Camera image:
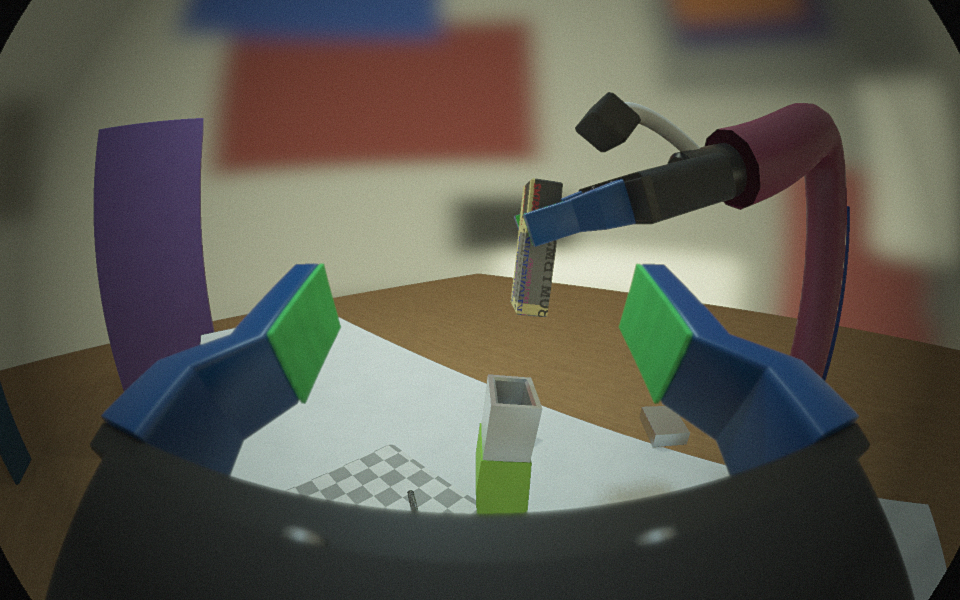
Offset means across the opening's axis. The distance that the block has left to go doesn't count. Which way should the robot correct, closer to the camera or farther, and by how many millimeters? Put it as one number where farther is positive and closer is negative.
+4.3 mm
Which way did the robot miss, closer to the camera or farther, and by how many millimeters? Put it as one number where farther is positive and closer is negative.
-4.3 mm
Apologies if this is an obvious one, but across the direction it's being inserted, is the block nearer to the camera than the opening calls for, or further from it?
nearer
